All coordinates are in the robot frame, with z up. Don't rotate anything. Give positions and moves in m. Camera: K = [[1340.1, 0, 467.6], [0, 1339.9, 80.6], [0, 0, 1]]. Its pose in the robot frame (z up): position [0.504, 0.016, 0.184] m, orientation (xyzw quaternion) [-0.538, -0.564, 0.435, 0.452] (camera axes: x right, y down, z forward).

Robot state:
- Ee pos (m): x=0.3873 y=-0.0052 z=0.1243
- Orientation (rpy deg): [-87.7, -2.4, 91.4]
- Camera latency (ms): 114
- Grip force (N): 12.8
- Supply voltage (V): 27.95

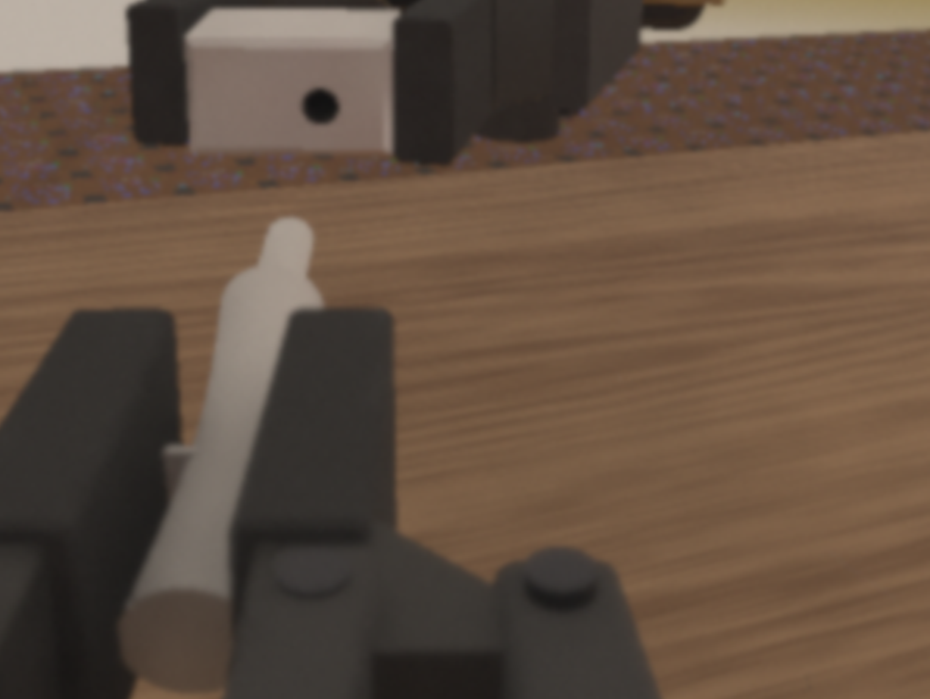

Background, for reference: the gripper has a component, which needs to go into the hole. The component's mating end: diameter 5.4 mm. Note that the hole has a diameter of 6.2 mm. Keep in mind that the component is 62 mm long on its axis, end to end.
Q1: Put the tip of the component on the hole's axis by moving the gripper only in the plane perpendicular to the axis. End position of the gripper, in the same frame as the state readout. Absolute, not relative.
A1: x=0.3873 y=-0.0083 z=0.1250

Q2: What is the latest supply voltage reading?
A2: 27.95 V
